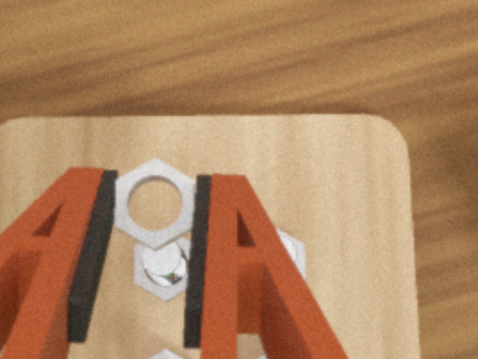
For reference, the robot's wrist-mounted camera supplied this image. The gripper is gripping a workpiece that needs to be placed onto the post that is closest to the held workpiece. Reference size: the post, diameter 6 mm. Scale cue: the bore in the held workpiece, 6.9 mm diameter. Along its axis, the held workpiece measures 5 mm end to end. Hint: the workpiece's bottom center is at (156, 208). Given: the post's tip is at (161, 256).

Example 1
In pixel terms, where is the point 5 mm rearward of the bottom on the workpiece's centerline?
(154, 202)

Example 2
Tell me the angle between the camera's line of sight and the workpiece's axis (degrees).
8°

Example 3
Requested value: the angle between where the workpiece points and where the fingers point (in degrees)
33°

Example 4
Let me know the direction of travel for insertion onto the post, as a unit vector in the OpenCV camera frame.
[0.00, 0.29, 0.96]

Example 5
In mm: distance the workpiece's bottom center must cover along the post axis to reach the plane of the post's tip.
Hard to tell when looking along the axis: roughly 17 to 35 mm. A side view would help.

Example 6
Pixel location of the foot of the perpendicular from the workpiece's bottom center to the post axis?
(152, 239)

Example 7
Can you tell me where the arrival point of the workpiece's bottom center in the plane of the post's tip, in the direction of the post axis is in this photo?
(165, 228)

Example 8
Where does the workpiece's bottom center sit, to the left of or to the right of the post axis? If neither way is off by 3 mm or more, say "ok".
ok

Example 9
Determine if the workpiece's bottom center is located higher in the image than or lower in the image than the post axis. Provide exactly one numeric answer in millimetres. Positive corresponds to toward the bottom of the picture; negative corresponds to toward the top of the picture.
-4
